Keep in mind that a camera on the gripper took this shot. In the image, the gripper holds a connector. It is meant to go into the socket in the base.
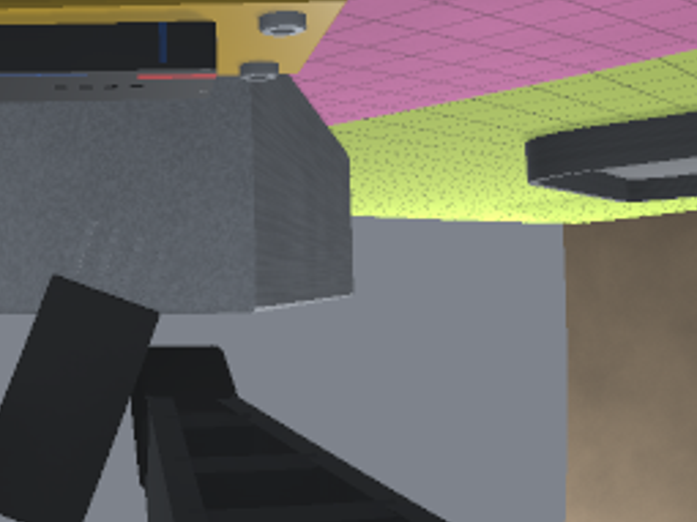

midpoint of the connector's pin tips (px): (128, 234)
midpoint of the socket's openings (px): (98, 87)
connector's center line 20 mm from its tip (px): (57, 421)
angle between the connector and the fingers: 58°
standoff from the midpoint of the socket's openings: 14.5 mm
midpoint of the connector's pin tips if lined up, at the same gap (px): (99, 233)
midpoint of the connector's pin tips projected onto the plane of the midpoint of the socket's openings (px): (126, 91)
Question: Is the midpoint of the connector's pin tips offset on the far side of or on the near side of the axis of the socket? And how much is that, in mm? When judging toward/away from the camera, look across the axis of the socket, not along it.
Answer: 2.6 mm to the far side
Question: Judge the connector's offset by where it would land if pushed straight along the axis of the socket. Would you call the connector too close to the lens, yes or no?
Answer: No
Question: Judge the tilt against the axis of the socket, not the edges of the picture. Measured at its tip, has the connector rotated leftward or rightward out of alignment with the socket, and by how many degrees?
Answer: Rightward, 20°
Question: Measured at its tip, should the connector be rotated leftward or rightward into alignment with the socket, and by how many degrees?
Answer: Leftward, 20°
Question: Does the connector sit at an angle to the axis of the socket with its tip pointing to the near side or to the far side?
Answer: far side
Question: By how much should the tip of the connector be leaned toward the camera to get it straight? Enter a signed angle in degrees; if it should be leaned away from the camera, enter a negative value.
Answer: 13°
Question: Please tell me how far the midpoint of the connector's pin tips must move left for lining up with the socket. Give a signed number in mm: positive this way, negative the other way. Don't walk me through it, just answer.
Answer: 2.9
